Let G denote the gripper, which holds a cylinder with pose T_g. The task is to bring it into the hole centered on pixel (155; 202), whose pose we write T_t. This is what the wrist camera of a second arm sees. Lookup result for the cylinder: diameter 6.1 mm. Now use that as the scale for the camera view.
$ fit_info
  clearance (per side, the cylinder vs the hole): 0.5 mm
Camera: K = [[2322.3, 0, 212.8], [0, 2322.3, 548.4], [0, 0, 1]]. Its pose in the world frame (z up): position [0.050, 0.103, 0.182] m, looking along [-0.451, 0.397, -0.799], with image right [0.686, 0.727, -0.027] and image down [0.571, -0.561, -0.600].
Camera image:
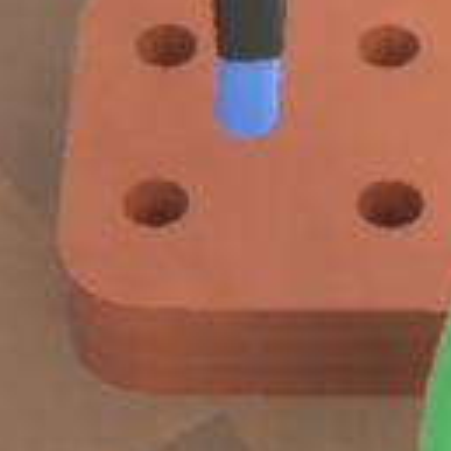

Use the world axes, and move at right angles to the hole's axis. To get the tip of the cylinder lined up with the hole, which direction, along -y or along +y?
-y

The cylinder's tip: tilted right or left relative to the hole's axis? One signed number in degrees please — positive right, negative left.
-3

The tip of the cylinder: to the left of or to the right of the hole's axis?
Right

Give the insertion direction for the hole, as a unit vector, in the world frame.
[0.00, 0.00, -1.00]

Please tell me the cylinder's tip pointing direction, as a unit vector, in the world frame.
[-0.02, -0.06, -1.00]

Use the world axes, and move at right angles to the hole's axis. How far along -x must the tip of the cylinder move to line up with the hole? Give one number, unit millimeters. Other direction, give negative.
5.7
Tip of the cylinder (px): [244, 114]
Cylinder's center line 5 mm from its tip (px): [246, 75]
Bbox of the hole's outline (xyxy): [121, 178, 189, 226]
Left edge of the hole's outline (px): [121, 204]
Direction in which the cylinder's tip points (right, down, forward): [-0.03, 0.62, 0.79]
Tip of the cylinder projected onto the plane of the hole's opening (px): [245, 194]
